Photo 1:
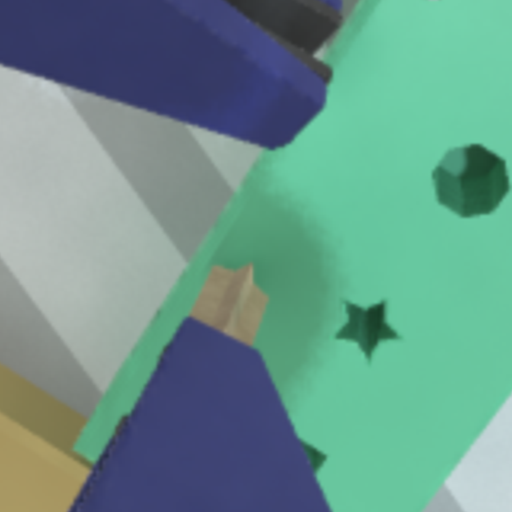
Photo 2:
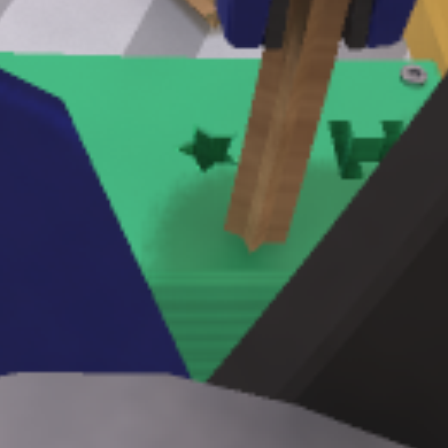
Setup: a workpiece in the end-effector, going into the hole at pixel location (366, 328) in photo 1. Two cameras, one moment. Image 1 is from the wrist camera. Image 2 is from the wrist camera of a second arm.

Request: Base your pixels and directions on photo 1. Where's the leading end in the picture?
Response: (236, 288)
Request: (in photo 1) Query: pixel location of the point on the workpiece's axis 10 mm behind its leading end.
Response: (223, 318)
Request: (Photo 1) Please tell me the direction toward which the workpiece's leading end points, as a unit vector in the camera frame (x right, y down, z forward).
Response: [0.16, -0.22, 0.96]
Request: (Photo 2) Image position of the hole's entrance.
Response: (209, 148)
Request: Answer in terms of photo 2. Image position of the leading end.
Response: (255, 229)
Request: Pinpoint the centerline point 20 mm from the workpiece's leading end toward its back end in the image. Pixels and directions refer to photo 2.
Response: (283, 120)
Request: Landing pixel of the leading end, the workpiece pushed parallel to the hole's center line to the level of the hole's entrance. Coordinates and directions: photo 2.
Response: (252, 241)
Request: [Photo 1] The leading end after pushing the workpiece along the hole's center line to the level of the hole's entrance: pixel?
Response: (239, 282)
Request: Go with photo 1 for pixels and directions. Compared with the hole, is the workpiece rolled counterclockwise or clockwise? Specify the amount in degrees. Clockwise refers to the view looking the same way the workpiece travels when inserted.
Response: 1.8° counterclockwise
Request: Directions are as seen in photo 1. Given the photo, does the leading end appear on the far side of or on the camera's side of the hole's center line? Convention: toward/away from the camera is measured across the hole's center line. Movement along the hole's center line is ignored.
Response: Camera's side
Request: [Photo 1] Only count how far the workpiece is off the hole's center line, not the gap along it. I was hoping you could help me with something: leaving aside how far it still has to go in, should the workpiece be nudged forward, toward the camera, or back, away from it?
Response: back
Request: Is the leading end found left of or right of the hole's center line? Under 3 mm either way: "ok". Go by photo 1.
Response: Left
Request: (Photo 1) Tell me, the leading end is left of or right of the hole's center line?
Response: Left
